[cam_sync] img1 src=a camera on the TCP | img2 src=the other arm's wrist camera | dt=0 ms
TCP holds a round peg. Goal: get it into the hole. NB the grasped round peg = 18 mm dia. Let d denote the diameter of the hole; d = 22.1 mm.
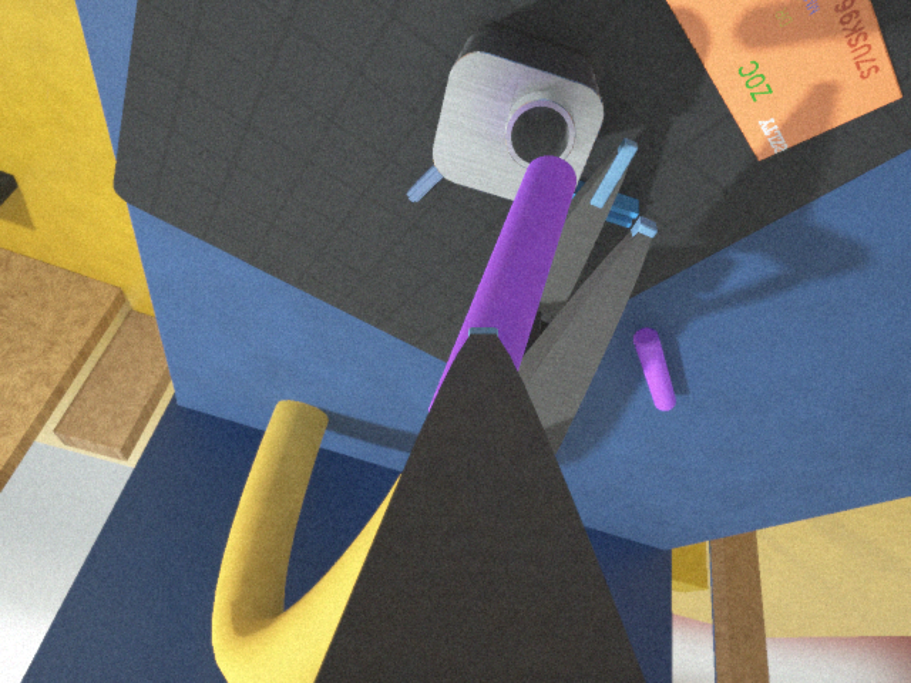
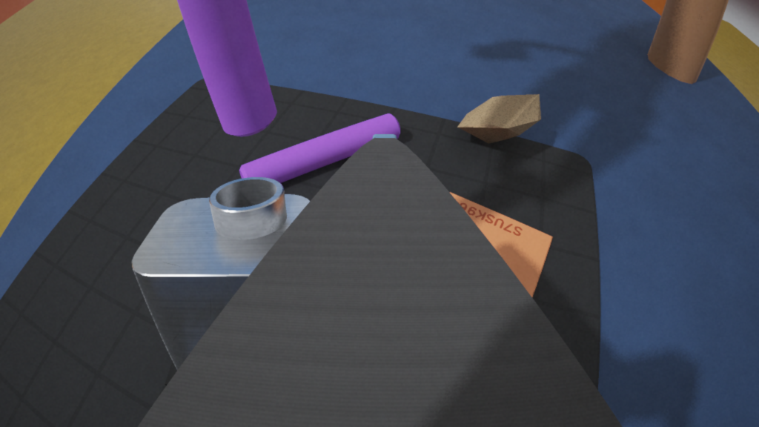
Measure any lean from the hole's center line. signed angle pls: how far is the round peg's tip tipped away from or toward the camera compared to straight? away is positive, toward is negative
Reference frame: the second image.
+14°
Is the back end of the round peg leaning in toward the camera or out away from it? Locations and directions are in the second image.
toward
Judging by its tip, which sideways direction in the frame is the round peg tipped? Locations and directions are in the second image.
Right
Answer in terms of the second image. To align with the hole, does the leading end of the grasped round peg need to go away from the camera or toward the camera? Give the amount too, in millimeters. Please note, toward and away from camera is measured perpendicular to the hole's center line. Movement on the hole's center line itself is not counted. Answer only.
4.6 mm away
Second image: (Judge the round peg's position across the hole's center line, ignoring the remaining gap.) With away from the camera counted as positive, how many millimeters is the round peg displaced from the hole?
-4.6 mm
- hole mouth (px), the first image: (539, 136)
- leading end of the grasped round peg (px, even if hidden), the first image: (552, 175)
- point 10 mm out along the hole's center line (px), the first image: (539, 145)
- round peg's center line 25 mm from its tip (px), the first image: (535, 220)
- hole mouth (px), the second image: (246, 192)
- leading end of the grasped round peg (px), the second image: (251, 123)
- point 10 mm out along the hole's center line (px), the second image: (242, 166)
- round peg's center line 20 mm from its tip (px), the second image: (232, 68)
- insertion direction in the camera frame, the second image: [-0.01, 0.87, 0.49]
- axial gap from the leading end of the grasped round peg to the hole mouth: 25.9 mm
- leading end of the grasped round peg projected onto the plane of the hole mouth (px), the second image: (260, 196)
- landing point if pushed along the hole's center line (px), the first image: (551, 149)
